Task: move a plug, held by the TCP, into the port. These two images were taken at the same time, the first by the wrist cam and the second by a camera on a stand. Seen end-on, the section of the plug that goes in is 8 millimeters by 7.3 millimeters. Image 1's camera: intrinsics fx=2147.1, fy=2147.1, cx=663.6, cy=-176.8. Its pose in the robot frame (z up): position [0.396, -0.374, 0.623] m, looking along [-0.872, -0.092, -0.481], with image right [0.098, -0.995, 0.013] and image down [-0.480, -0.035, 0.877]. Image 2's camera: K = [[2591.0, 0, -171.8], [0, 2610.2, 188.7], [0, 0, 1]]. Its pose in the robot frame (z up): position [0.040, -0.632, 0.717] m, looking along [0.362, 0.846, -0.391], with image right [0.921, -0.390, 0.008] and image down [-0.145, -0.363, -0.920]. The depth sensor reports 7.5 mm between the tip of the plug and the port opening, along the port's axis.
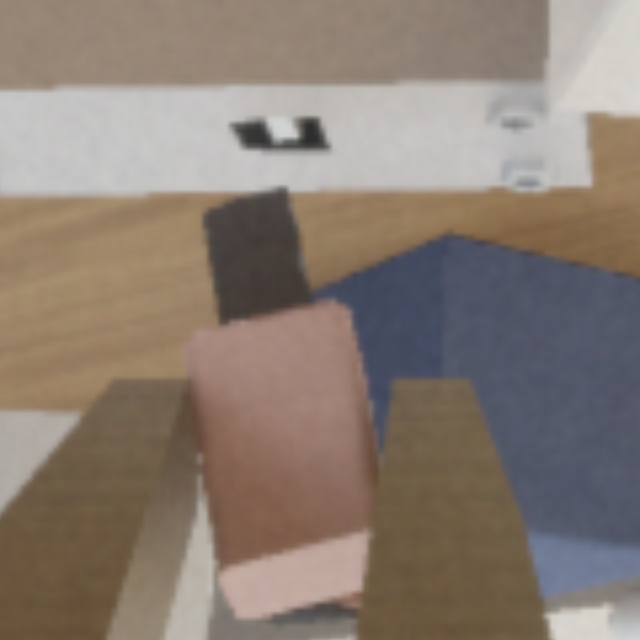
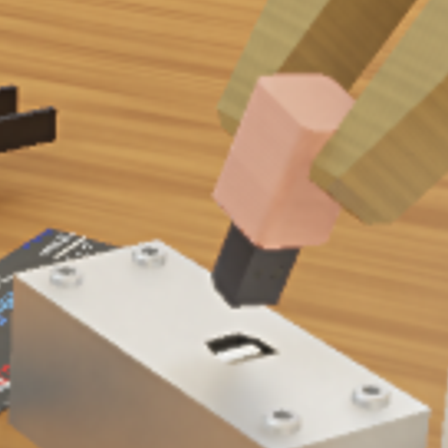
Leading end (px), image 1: x=249, y=216
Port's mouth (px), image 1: x=280, y=135
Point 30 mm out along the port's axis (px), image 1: x=253, y=492
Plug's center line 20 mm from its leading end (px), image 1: x=288, y=439
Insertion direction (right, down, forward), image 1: [-0.01, -0.88, 0.48]
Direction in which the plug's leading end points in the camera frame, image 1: [-0.26, -0.77, 0.58]
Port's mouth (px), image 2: x=238, y=347
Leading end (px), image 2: x=239, y=291
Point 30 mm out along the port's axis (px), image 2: x=254, y=144
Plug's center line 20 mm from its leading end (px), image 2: x=288, y=171
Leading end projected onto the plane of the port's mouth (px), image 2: x=235, y=341
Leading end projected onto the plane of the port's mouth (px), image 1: x=256, y=131

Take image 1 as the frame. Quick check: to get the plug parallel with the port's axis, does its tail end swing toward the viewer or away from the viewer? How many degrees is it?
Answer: 11° away

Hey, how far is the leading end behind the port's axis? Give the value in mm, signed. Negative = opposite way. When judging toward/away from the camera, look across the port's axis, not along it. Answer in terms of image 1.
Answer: -1

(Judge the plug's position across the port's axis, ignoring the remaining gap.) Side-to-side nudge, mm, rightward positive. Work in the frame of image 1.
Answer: 2 mm

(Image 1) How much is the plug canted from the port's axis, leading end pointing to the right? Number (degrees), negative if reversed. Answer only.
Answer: -13

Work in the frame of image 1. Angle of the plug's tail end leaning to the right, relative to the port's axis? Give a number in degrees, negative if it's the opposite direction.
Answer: 13
